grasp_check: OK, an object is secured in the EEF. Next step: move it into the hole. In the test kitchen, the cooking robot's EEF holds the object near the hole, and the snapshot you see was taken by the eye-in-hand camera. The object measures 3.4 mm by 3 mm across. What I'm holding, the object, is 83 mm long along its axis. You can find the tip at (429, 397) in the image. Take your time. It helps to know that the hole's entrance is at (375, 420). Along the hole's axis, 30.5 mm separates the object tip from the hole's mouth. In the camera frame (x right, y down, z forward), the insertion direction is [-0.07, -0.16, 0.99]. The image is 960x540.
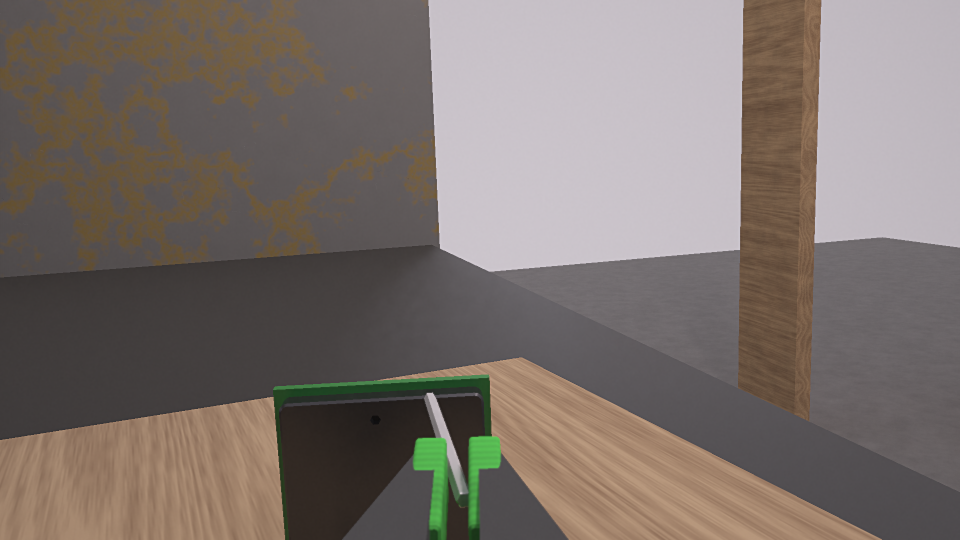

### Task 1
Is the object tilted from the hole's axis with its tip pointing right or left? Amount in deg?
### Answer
4° left

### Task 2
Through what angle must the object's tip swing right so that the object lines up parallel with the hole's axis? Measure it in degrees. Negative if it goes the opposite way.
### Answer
4

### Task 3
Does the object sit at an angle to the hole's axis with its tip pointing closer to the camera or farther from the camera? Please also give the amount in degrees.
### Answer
5° farther

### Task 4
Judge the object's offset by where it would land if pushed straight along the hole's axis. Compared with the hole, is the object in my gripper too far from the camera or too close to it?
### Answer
It's too close to the camera.
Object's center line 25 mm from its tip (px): (437, 420)
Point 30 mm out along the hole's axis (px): (369, 454)
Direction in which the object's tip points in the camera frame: [-0.14, -0.08, 0.99]
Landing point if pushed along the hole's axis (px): (429, 369)
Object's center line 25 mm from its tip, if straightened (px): (430, 427)
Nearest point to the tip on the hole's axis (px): (369, 454)
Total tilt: 6°
